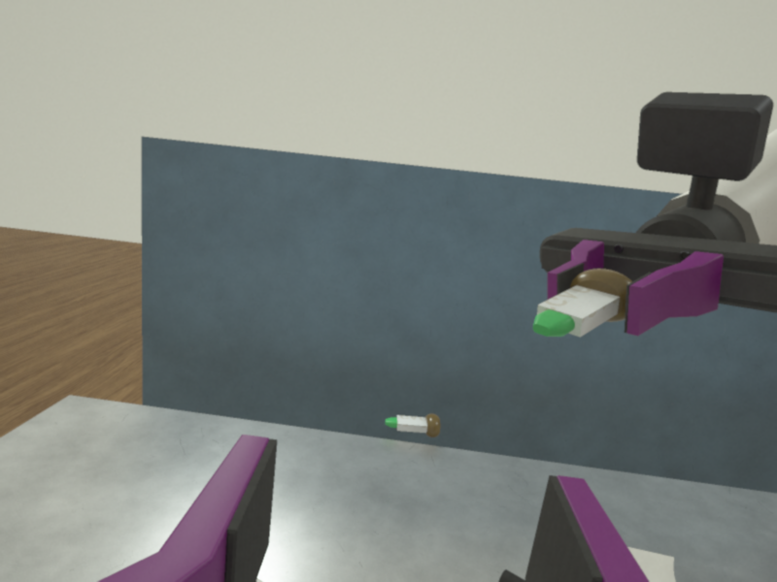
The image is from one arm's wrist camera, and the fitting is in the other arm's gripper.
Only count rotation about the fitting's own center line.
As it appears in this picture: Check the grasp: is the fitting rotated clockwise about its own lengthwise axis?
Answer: yes
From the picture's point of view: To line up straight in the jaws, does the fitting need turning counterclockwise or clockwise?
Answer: counterclockwise
